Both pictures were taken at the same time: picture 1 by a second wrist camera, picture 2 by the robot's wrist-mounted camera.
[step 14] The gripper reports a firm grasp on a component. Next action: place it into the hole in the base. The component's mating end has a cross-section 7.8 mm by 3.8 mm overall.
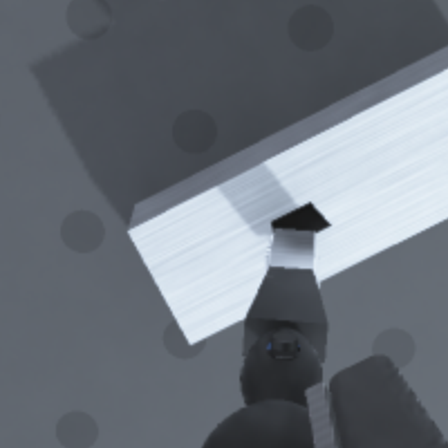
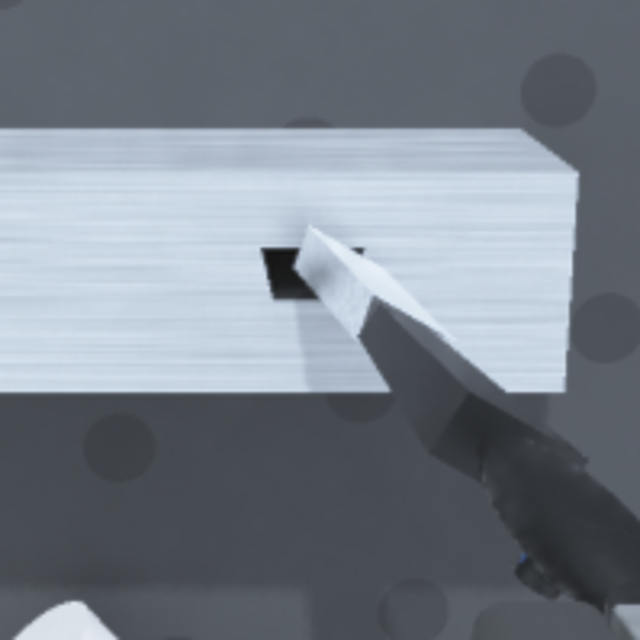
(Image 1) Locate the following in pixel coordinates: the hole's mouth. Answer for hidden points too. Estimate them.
(297, 225)

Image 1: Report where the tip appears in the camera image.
(294, 241)

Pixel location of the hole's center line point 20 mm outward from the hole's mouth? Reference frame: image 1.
(305, 261)

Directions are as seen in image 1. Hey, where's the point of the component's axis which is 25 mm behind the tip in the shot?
(289, 295)

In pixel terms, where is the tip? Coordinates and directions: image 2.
(333, 264)

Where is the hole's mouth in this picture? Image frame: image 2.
(311, 274)

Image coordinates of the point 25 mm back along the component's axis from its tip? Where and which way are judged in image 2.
(427, 367)

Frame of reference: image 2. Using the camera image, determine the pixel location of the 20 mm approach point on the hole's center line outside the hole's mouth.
(360, 351)

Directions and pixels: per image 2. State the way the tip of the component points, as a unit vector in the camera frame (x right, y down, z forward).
[-0.08, -0.20, 0.98]

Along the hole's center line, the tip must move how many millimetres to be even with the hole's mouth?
1.9 mm

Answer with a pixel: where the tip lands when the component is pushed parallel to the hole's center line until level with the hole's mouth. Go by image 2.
(329, 258)

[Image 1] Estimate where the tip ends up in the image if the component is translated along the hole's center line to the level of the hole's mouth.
(293, 238)

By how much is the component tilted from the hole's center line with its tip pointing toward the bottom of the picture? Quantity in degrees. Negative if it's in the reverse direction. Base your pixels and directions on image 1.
-1

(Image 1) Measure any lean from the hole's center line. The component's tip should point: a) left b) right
a

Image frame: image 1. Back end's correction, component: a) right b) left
a

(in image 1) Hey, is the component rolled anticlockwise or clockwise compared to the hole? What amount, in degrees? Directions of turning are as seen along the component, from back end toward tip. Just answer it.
Clockwise, 31°

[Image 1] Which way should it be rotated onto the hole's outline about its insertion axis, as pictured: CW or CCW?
CCW

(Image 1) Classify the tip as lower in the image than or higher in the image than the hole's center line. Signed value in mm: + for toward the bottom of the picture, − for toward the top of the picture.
2.0

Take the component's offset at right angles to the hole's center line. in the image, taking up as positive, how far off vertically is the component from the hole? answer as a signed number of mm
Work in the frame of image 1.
-2.0 mm

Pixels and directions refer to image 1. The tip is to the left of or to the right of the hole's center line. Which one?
Left

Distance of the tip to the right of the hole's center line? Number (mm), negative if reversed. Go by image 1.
-0.6
